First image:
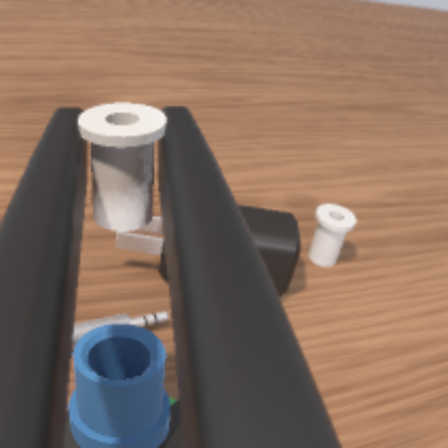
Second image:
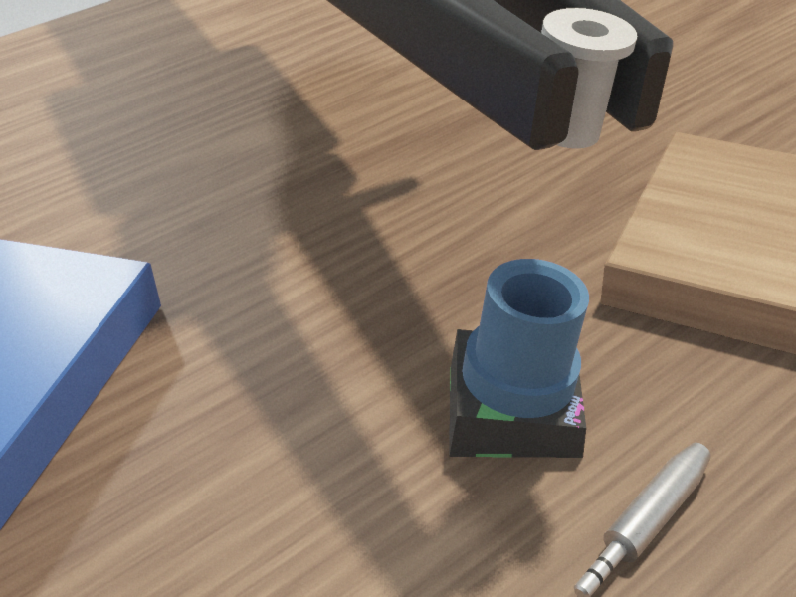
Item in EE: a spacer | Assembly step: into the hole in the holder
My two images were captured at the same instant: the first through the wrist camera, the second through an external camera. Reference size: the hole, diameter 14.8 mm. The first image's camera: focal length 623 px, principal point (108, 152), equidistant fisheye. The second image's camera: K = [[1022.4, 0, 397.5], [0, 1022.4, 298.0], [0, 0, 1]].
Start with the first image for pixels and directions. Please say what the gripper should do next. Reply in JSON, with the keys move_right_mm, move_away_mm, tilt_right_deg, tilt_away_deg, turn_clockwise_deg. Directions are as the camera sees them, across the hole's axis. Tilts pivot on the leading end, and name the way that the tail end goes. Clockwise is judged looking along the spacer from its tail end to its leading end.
{"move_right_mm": -0.9, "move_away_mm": 0.6, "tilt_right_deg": 0, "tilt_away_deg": 0, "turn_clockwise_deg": 0}
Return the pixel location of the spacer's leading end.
(123, 214)
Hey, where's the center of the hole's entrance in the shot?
(119, 353)
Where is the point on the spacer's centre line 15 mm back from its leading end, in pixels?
(122, 145)
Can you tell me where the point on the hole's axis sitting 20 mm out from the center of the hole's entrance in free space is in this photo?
(118, 284)
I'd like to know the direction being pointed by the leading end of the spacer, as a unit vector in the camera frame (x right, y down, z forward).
[0.02, 0.91, 0.42]
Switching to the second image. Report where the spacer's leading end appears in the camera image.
(567, 131)
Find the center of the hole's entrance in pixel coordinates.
(538, 290)
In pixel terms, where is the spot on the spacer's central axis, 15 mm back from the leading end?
(583, 56)
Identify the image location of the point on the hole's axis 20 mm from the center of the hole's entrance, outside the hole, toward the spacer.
(555, 211)
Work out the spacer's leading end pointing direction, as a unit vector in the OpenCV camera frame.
[-0.09, 0.76, 0.64]
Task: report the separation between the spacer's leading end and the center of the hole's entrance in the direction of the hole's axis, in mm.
37.6
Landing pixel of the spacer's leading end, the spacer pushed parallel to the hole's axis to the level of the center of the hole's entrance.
(532, 289)
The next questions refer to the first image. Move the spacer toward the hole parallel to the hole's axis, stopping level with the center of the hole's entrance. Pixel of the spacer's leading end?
(123, 355)
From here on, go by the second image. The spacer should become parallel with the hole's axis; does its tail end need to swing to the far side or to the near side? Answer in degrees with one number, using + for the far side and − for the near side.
0
